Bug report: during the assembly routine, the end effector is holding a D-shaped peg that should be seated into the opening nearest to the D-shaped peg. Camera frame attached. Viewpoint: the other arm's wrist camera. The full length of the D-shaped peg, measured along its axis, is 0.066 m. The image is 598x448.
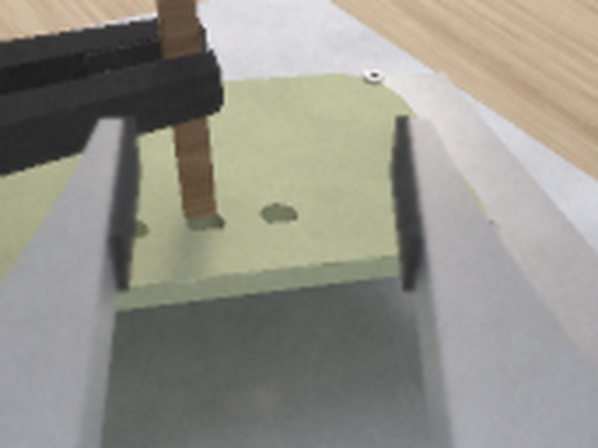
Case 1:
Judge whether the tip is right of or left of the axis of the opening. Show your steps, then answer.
Tip at [199, 210], opening at [205, 222]
Gap along the axis ≈ 1.1 mm
Pushed straight in, it lands at [199, 214]
Its miss has a component of 6.8 px left
Scale that way ≈ 4.2 px/mm
Offset = 6.8 / 4.2 = 1.6 mm
Answer: left

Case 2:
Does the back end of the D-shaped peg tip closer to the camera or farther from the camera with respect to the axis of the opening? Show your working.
If it were straight, the D-shaped peg would be seen about 54° from end-on
It's seen about 43° from end-on
Its back end leans 54 - 43 = 11° closer to the camera, so its tip points farther from the camera
Answer: closer

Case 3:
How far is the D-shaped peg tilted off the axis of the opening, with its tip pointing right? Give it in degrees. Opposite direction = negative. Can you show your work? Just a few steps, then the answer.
Tip at [199, 210]
50 mm back along its center line: [181, 47]
If it were straight, that would be at [215, 22]
The difference has a component of 31.3 px left
At about 4.77 px/mm, that's 31.3 / 4.77 = 6.6 mm
Its back end leans asin(6.6 / 50) = 8° that way, so its tip points right
Answer: 8

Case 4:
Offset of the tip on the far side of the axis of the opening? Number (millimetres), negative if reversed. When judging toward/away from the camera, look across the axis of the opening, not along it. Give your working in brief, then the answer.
Tip at [199, 210], opening at [205, 222]
Gap along the axis ≈ 1.1 mm
Pushed straight in, it lands at [199, 214]
Its miss has a component of 7.7 px farther from the camera
Scale that way ≈ 2.5 px/mm
Offset = 7.7 / 2.5 = 3.1 mm
Answer: 3.1
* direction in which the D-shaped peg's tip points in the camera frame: [0.03, 0.69, 0.72]
